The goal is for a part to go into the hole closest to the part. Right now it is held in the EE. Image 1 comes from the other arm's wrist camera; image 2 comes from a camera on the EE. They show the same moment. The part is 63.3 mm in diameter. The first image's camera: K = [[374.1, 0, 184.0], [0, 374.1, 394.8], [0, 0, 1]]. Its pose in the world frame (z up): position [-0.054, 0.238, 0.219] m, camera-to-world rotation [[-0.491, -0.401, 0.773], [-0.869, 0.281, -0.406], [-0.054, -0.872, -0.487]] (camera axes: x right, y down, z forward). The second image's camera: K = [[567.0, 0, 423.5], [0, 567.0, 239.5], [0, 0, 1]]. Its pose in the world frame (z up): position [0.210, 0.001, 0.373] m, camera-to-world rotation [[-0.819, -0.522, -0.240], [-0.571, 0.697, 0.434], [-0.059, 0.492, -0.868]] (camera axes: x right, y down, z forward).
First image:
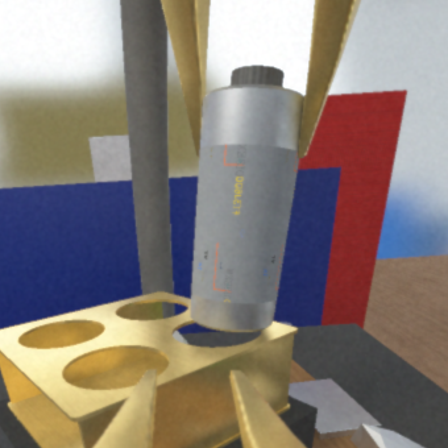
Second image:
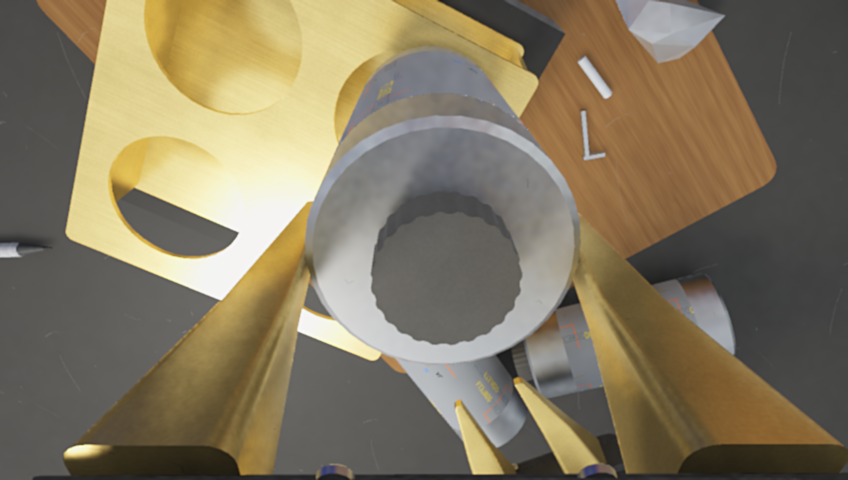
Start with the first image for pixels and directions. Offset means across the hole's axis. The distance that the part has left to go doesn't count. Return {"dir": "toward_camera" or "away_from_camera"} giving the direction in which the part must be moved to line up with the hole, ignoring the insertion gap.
{"dir": "toward_camera"}
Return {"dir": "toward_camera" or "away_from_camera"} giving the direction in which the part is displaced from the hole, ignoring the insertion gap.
{"dir": "away_from_camera"}
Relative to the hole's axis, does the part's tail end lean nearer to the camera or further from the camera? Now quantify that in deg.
Further, 3.0°
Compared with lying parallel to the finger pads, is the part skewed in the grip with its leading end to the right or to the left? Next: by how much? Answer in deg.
0.0°
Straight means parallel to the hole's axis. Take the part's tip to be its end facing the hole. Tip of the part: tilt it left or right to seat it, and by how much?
Right by 5.8°
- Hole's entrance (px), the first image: [216, 330]
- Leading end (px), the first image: [230, 320]
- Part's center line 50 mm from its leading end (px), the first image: [238, 251]
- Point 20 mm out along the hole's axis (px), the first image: [216, 305]
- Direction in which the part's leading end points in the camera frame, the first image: [-0.05, 0.89, 0.45]
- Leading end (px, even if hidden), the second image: [428, 119]
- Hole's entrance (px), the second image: [408, 126]
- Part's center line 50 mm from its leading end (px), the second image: [431, 150]
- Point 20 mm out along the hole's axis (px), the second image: [404, 141]
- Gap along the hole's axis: 0.7 cm
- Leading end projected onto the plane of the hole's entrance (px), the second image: [429, 115]
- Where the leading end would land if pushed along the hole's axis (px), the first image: [230, 329]
